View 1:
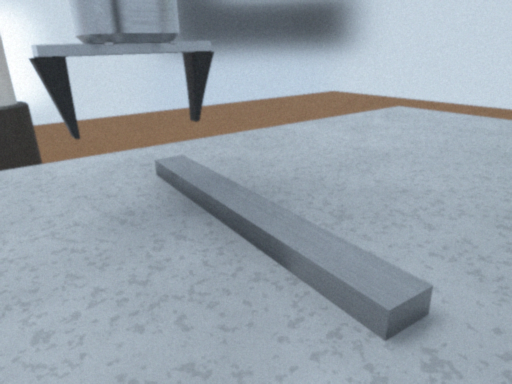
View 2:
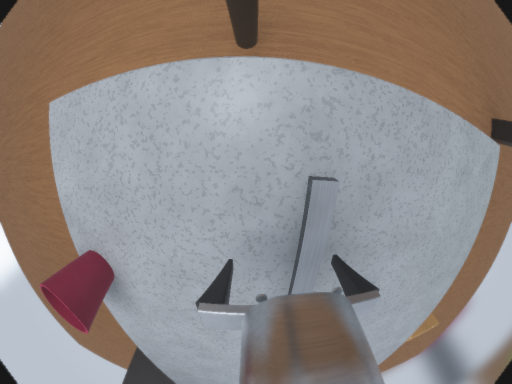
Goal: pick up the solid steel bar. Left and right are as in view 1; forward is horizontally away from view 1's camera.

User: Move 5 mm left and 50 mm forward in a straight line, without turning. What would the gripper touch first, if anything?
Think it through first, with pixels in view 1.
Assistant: Path of the gripper's tip: [140, 128] to [152, 115]
Height above the table: 47 mm to 47 mm
Nothing is in the way.
Answer: Nothing
